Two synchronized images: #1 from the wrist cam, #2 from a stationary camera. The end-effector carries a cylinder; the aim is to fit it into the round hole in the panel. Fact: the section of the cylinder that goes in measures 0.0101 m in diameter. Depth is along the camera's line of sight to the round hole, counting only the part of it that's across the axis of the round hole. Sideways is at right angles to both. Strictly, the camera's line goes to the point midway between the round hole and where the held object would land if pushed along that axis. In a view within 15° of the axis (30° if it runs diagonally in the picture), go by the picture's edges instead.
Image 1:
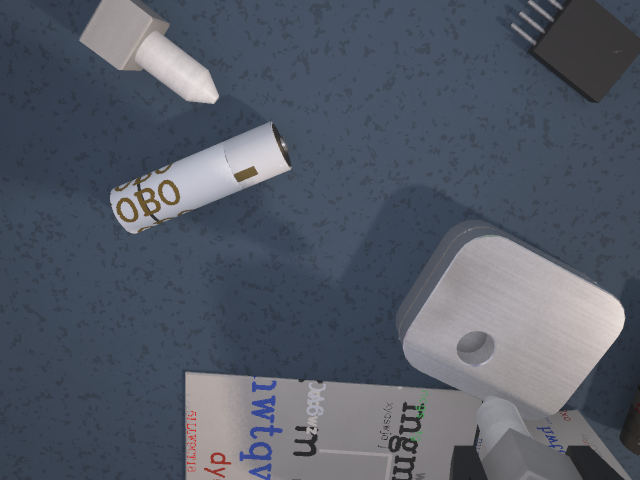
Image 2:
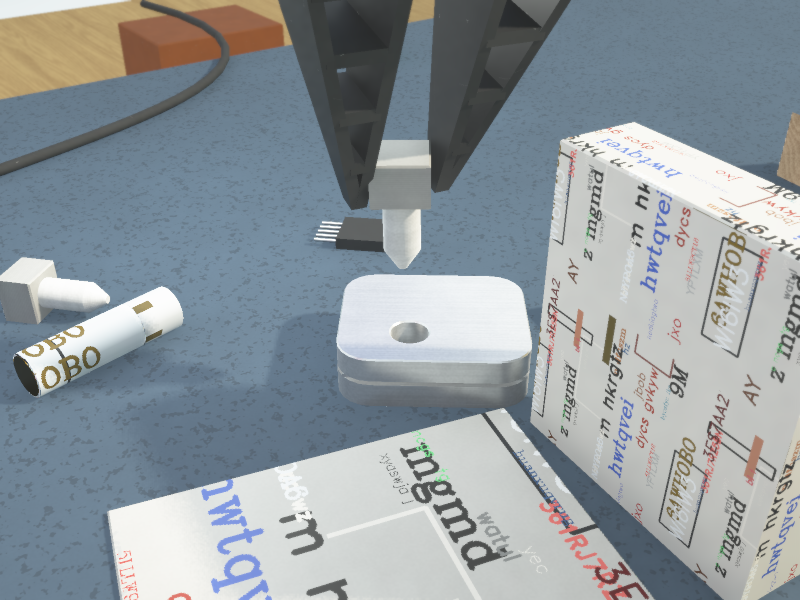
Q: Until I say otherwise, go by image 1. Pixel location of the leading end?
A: x=490, y=400
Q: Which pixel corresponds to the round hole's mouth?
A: x=475, y=349
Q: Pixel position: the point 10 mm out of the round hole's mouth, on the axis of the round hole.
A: x=486, y=367
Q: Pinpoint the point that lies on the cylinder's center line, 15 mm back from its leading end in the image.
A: x=508, y=442
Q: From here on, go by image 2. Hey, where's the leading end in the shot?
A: x=402, y=266
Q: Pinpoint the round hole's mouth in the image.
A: x=409, y=331
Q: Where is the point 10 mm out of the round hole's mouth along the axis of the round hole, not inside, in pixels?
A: x=410, y=302
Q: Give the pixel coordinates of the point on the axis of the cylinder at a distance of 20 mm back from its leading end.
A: x=401, y=202
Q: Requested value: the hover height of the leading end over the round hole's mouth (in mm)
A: 23.2
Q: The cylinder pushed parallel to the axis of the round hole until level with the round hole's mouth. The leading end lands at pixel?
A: x=402, y=336
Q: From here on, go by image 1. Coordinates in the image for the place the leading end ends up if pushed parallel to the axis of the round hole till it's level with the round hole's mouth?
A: x=465, y=352
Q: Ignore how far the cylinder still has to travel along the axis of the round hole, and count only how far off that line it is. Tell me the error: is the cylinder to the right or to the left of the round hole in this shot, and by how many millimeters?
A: To the left, 3.2 millimeters
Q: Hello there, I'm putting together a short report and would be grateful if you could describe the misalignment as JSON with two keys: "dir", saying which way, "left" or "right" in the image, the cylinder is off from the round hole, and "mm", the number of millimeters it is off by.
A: {"dir": "left", "mm": 3.2}
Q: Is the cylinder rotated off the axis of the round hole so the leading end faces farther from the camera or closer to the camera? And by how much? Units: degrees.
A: 1 degree closer
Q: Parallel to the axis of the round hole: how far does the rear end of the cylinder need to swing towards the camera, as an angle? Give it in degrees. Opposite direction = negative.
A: 1
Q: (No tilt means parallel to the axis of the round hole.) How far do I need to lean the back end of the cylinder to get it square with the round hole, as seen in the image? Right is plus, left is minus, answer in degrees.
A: 4°
